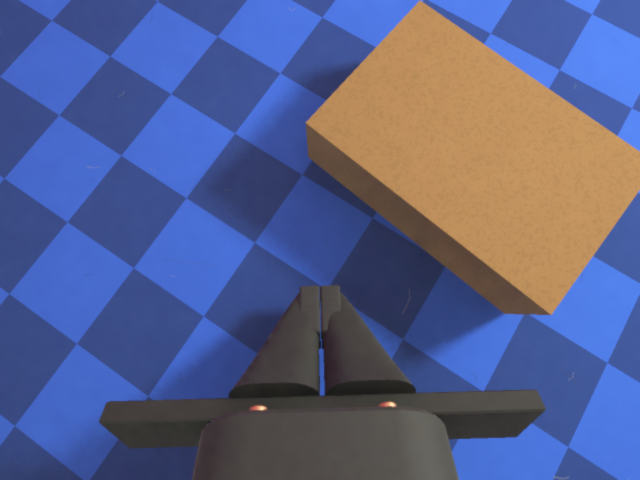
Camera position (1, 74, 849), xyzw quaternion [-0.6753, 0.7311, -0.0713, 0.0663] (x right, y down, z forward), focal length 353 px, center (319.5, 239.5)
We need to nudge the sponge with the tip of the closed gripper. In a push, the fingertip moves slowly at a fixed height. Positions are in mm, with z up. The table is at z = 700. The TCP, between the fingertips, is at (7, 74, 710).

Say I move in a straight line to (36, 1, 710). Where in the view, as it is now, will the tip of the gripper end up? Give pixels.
(492, 210)

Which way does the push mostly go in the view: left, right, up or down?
right

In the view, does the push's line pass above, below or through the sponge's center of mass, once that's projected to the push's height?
Below it

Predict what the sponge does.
It slides, and turns counterclockwise by about 30° (seen from above).
